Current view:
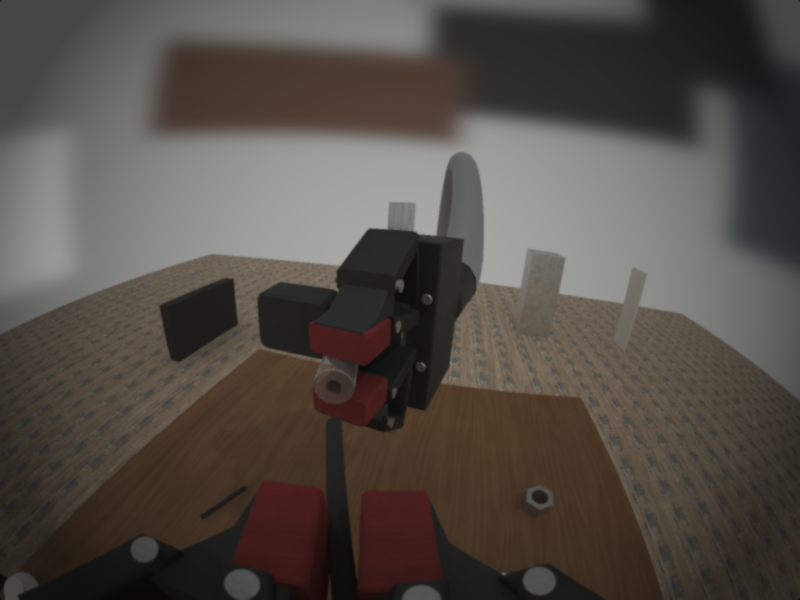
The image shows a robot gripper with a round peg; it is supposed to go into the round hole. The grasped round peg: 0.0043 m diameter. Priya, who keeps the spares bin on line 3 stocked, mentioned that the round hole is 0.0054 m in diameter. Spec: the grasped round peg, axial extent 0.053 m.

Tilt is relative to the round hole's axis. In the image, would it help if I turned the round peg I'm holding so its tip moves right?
Yes
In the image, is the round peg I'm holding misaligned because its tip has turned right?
No
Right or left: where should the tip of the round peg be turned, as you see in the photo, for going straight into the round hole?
right
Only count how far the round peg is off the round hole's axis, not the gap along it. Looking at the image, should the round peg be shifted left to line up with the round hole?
Yes
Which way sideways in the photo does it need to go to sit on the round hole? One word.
left
